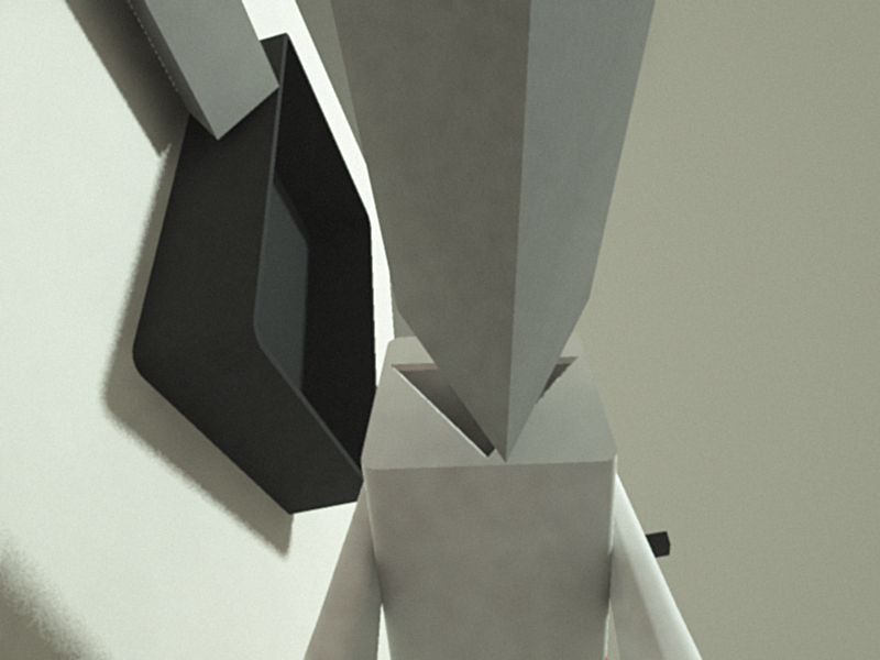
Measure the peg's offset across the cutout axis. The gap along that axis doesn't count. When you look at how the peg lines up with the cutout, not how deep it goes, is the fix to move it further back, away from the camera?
Yes
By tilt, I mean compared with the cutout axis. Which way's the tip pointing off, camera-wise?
Away from the camera.
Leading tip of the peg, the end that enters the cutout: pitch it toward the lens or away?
Toward the lens
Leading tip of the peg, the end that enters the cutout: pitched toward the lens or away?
Away
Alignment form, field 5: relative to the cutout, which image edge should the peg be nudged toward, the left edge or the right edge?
Left edge
